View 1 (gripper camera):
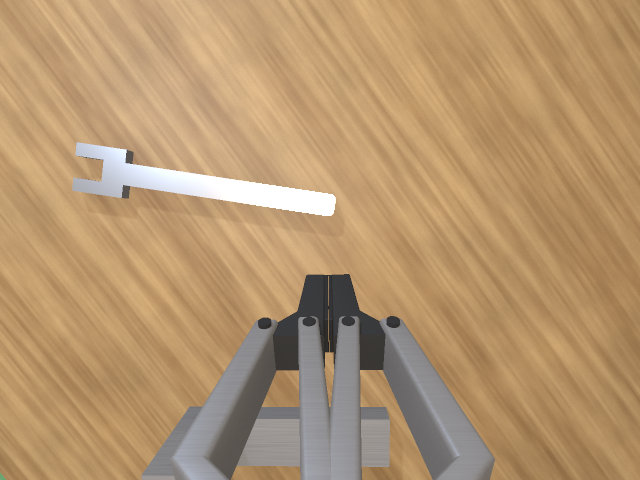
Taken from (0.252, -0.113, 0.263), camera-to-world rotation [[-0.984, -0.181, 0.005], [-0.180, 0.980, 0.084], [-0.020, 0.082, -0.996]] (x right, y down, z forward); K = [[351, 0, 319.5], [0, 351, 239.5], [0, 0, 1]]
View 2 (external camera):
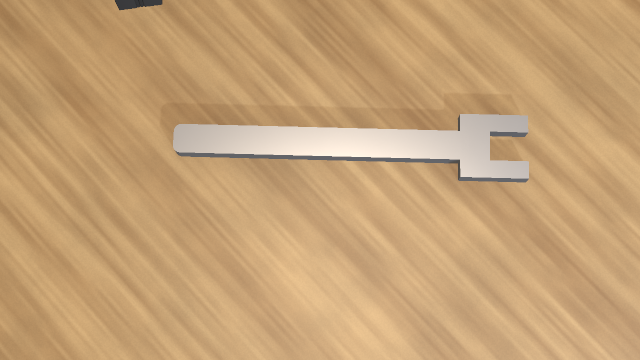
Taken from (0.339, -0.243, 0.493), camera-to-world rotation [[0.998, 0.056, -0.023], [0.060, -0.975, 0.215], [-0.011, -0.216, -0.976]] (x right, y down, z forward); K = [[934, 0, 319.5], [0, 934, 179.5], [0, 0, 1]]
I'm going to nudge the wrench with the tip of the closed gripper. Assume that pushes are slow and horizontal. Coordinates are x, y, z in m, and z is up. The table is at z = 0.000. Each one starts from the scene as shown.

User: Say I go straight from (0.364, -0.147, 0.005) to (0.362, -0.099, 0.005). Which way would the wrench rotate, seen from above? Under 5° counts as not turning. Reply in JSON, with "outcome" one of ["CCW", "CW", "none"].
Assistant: {"outcome": "CCW"}

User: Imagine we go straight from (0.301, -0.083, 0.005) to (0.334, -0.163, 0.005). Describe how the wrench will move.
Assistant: It slides, and turns counterclockwise by about 40° (seen from above).

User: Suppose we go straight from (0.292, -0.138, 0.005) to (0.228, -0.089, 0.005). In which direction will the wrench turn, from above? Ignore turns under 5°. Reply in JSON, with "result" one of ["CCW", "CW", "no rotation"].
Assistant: {"result": "CW"}

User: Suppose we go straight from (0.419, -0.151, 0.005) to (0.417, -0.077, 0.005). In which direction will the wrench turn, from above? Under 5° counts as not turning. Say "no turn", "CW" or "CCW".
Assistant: CCW

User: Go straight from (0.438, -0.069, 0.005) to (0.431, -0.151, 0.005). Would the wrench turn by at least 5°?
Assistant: Yes.

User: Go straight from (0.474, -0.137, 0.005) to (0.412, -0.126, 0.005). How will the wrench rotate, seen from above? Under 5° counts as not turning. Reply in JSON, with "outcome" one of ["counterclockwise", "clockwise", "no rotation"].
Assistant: {"outcome": "no rotation"}

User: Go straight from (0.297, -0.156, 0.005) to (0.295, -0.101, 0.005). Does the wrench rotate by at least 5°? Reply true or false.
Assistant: true

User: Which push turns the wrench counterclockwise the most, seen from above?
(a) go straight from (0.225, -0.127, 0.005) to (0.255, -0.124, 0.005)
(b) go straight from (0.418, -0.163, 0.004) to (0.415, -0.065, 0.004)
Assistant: (b)
